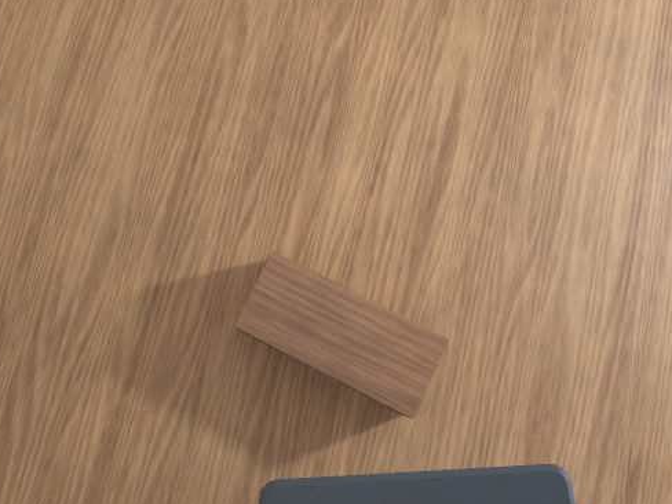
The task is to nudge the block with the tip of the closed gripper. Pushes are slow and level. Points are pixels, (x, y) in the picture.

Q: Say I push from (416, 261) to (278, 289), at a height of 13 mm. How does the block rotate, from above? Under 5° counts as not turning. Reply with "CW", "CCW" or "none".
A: CCW
